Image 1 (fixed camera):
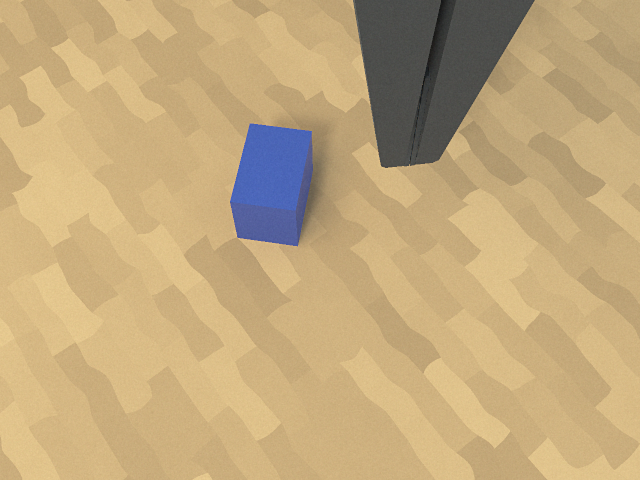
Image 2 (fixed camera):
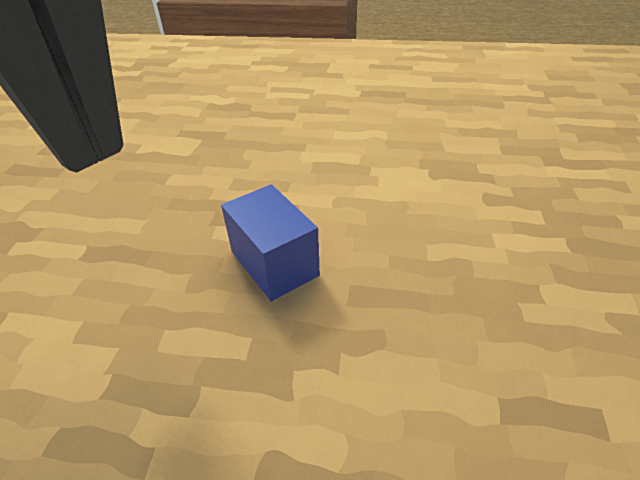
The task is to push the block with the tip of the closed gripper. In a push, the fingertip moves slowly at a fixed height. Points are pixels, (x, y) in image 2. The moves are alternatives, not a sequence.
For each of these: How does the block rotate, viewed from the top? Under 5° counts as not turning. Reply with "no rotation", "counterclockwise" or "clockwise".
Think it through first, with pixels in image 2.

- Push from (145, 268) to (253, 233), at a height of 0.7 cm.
Center of mass: (271, 240)
Looking along the push, its line passes 1.3 cm left of the center of mass.
Pushing on the left turns it clockwise.
Answer: clockwise

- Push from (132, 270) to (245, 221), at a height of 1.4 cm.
Center of mass: (271, 240)
Looking along the push, its line passes 1.6 cm left of the center of mass.
Pushing on the left turns it clockwise.
Answer: clockwise

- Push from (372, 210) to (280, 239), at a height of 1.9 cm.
Center of mass: (271, 240)
Looking along the push, its line passes 0.8 cm left of the center of mass.
Pushing on the left turns it clockwise.
Answer: clockwise
